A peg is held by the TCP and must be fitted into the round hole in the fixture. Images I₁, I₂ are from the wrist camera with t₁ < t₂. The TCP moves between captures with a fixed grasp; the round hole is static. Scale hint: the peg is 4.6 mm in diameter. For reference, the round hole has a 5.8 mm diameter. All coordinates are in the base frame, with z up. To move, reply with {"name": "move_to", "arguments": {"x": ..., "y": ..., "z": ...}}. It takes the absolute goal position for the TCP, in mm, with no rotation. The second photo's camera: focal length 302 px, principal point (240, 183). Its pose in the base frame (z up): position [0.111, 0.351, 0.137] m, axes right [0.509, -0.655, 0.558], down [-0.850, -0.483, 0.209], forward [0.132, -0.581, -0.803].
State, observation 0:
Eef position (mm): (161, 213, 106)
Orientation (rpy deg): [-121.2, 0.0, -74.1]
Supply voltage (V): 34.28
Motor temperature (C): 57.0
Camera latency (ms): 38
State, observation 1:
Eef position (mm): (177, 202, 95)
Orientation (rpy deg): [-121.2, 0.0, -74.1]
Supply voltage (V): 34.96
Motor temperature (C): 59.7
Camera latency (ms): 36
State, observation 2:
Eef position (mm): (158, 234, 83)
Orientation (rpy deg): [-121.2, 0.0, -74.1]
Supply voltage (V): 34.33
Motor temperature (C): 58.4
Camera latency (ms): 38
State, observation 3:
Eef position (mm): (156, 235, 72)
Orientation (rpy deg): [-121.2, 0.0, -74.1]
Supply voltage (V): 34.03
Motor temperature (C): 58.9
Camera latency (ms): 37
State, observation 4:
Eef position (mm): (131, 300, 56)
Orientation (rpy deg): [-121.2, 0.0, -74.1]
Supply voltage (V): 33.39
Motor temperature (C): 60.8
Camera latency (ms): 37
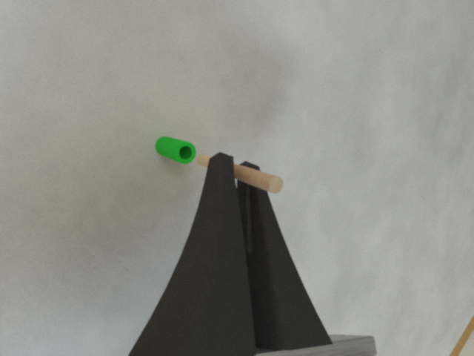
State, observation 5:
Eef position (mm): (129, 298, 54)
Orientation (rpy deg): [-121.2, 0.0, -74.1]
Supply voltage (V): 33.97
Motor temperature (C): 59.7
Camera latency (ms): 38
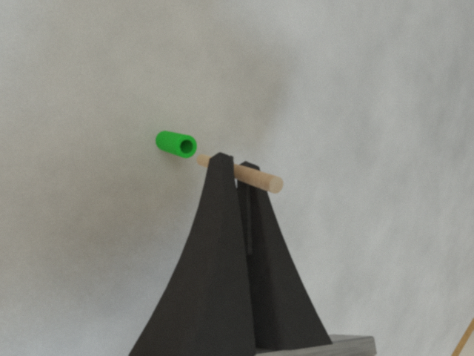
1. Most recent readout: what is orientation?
[-121.2, 0.0, -74.1]
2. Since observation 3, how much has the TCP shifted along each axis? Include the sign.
(-27, 63, -18)
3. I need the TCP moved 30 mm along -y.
{"name": "move_to", "arguments": {"x": 129, "y": 268, "z": 54}}
